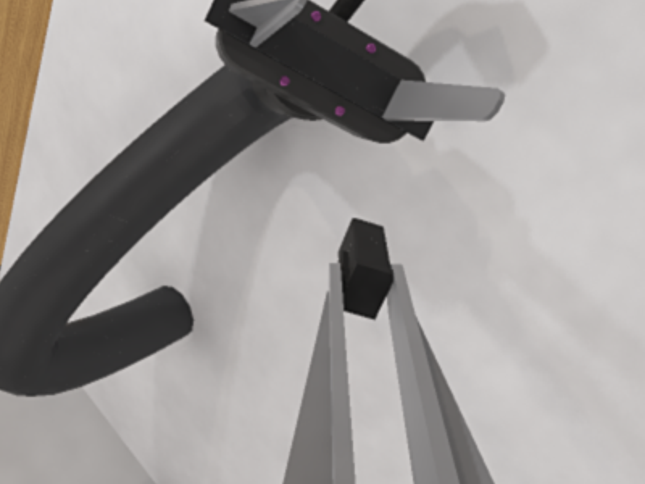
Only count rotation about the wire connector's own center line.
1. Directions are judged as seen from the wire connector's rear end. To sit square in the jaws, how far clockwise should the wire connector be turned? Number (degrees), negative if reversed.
-18

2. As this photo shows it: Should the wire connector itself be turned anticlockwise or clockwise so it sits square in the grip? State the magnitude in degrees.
18° anticlockwise

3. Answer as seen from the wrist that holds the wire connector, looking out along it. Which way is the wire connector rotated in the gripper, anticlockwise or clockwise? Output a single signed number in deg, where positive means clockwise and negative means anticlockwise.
18

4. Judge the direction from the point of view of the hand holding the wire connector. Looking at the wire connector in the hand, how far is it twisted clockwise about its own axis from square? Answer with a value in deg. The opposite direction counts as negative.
18
